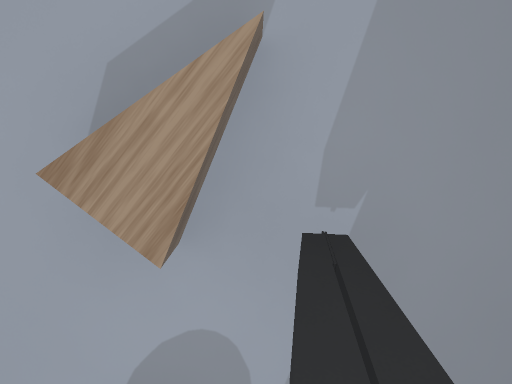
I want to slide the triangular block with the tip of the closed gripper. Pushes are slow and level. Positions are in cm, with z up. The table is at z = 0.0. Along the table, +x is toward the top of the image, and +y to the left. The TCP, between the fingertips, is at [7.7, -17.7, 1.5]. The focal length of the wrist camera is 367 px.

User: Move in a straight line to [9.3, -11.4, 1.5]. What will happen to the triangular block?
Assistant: It slides, and turns clockwise by about 45° (seen from above).
